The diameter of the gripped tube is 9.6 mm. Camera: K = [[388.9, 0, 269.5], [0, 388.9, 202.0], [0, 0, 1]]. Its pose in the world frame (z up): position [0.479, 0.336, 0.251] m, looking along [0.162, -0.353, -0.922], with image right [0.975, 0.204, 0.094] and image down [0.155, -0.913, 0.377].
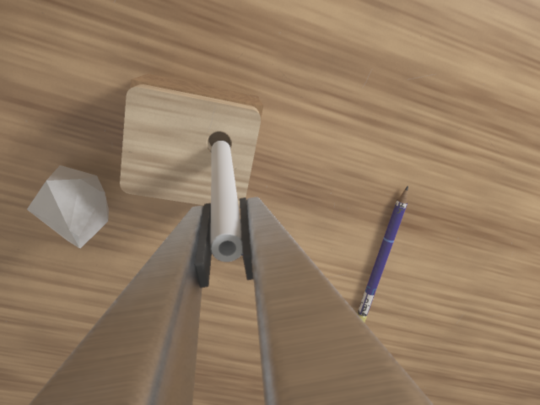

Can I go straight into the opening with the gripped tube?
Not yet. Swing the gripped tube's tail end 2° left and 2° up in the image, pivoting on its tip. Shift the gripped tube 3.2 mm up in the image. Then slide it straight in.
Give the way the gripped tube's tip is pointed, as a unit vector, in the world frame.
[-0.05, 0.03, -1.00]
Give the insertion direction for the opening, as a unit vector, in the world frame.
[0.00, 0.00, -1.00]
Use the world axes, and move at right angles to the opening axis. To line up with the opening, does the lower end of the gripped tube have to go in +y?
yes
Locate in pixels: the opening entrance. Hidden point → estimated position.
[219, 143]
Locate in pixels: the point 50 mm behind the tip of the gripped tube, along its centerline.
[223, 185]
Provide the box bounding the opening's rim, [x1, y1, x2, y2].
[207, 131, 231, 154]
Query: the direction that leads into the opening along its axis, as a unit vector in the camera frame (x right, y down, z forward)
[-0.09, -0.38, 0.92]
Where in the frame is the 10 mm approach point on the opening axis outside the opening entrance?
[218, 148]
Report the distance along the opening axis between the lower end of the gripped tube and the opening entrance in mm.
Hard to tell when looking along the axis: about 0 to 10 mm. A look from the side would settle it.
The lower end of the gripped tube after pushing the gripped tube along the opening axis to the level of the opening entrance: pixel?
[221, 149]
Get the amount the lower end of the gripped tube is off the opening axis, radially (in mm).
3.3 mm
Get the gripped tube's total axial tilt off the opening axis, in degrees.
3°
